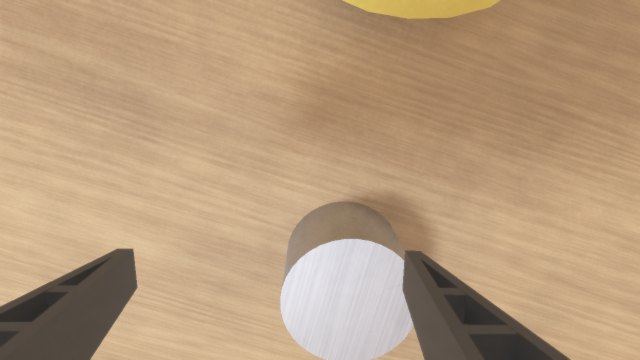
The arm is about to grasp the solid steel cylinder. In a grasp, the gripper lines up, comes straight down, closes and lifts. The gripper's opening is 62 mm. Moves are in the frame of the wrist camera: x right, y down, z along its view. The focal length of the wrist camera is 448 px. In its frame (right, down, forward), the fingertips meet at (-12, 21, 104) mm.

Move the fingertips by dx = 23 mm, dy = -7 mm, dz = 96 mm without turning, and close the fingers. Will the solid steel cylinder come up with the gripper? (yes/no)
no

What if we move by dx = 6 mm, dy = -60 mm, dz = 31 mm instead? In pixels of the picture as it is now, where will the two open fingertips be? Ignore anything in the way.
(197, 47) and (403, 50)

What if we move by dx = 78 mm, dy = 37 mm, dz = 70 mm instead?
(412, 328) and (571, 329)

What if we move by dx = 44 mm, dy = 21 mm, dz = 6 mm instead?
(324, 348) and (576, 349)

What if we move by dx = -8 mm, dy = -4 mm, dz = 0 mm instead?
(99, 250) and (368, 252)

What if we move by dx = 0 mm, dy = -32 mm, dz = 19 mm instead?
(164, 138) and (390, 141)
